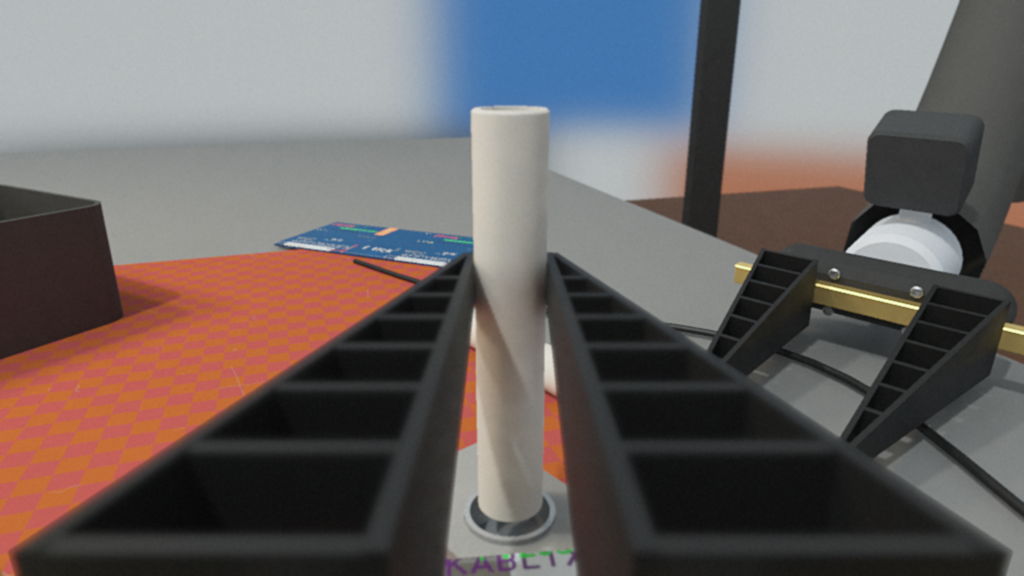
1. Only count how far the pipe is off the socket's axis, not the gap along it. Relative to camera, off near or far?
Far
